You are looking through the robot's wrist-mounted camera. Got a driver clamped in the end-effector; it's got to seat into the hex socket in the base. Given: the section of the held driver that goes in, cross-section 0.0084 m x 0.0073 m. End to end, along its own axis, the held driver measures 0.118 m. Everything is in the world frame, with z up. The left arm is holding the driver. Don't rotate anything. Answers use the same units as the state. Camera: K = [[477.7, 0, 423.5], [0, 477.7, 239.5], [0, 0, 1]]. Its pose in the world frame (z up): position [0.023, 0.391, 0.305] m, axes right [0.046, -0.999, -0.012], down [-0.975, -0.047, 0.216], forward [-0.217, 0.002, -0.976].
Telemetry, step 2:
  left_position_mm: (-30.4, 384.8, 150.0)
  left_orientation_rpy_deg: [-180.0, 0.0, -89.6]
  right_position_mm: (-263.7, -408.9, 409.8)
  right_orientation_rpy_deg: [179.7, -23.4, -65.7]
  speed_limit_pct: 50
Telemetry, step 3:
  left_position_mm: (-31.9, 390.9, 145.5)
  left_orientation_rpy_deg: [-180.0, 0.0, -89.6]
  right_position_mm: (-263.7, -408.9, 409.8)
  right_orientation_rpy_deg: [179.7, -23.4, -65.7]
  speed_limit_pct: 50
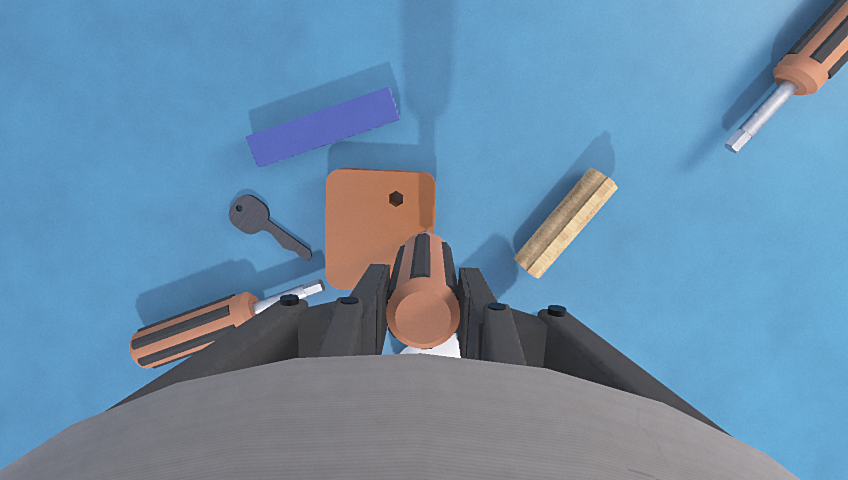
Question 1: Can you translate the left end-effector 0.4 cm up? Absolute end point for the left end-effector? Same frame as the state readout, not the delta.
(-31.9, 390.9, 149.5)
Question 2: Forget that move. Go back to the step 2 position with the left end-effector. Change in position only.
(1.5, -6.1, 4.5)
